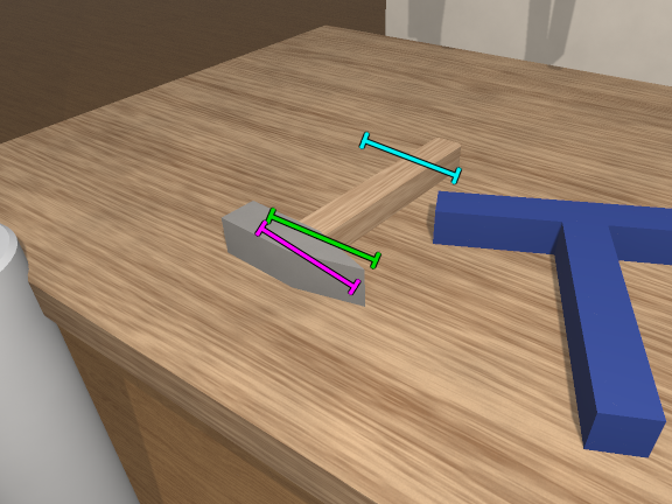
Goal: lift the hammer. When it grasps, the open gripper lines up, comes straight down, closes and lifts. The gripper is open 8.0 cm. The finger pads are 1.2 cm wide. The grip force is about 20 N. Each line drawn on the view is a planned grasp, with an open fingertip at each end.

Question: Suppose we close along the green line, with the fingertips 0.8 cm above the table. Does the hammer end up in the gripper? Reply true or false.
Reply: true
